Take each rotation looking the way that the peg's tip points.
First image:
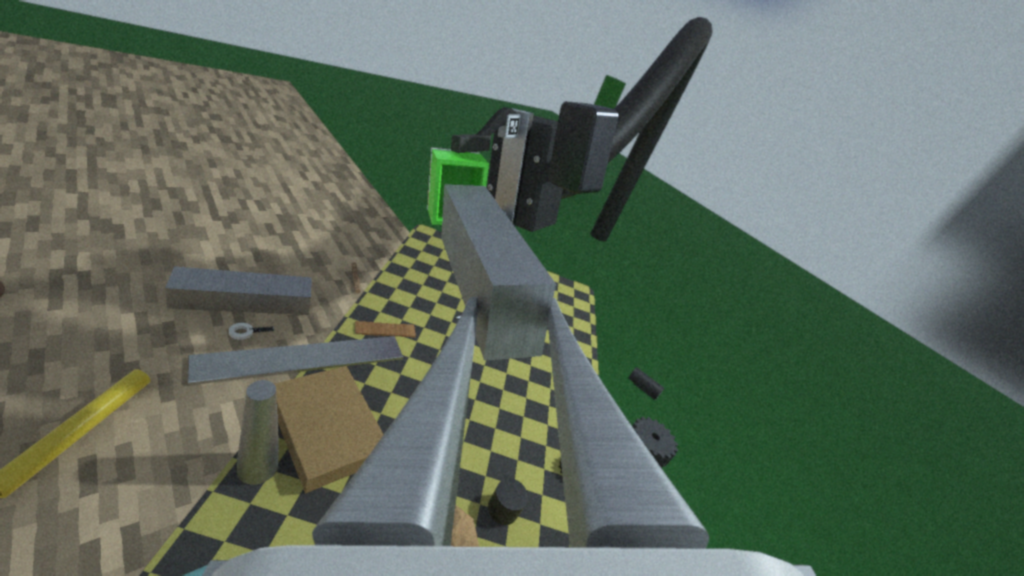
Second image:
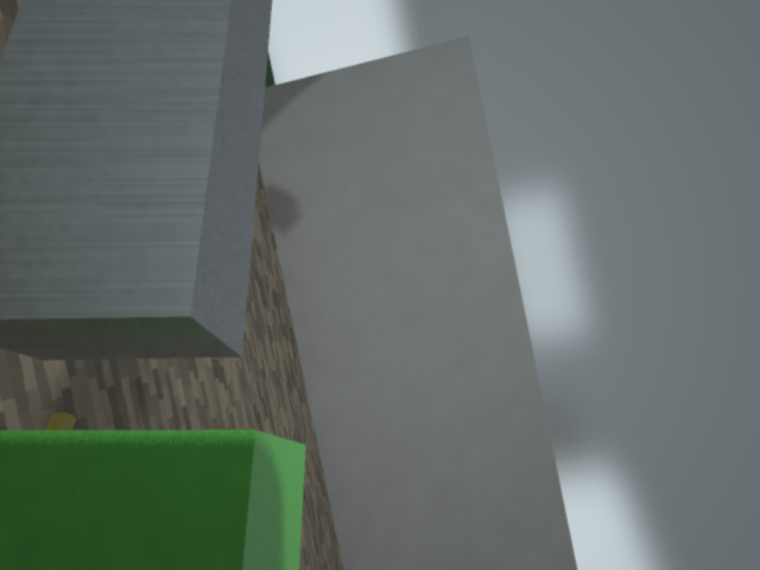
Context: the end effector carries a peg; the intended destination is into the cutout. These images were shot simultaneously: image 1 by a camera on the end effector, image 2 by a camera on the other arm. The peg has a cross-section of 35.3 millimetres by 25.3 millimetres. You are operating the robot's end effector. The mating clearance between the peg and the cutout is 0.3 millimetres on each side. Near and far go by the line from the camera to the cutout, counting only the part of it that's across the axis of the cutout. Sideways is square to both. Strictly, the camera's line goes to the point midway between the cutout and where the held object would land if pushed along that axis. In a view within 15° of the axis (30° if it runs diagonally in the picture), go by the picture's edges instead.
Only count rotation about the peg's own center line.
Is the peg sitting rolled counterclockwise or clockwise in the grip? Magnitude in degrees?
7° clockwise
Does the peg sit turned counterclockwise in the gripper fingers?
No
